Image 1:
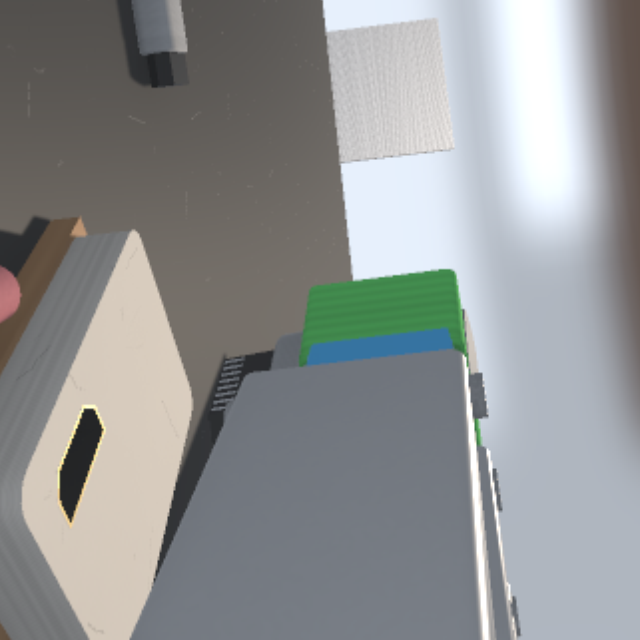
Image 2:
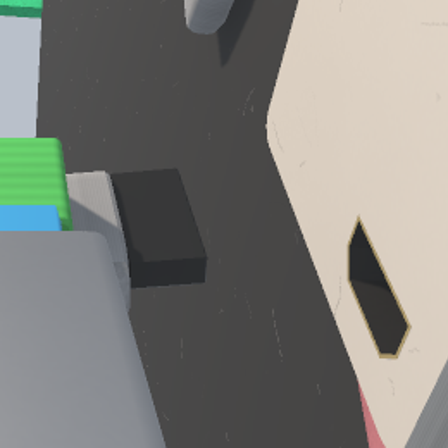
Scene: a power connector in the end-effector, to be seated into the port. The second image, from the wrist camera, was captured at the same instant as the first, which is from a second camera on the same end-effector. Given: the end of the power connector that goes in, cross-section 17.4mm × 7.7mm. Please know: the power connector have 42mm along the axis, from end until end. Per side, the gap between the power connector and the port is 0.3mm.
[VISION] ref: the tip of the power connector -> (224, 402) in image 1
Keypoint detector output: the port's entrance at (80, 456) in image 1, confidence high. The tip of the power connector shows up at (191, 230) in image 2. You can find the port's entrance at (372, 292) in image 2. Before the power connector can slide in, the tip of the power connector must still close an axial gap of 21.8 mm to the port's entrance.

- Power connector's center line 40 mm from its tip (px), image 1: (460, 360)
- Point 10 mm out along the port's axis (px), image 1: (142, 449)
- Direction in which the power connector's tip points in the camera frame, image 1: [-0.96, 0.22, 0.17]
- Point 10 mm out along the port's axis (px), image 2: (293, 285)
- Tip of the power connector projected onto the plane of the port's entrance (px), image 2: (352, 243)
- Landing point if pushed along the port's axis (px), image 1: (95, 416)
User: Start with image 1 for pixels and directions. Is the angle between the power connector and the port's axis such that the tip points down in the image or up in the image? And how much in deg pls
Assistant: Down, 3°
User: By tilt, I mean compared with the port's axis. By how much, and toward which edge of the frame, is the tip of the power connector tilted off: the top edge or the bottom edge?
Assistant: 3° toward the bottom edge
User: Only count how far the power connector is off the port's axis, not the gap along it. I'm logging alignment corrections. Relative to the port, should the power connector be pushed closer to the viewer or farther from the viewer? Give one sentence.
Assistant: It should be pushed closer to the viewer.
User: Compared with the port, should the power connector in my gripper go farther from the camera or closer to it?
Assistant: It should go closer to the camera.
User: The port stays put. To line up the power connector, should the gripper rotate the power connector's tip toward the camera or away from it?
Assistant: Rotate the tip 9° toward the camera.
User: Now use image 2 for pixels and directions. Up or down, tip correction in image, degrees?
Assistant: Down 9°
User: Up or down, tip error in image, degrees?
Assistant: Up 9°
